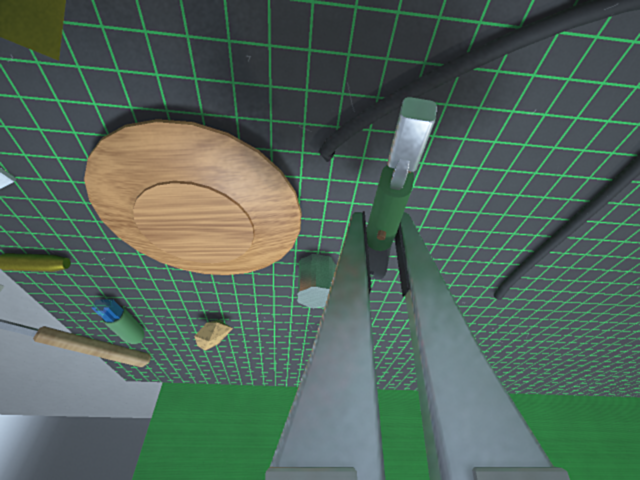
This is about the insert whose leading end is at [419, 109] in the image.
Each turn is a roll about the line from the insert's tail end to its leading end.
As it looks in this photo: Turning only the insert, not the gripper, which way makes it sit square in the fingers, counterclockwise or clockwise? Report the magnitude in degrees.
counterclockwise, 15 degrees
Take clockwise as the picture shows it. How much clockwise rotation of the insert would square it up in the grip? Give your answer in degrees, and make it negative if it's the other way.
-15
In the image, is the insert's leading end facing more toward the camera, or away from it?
toward
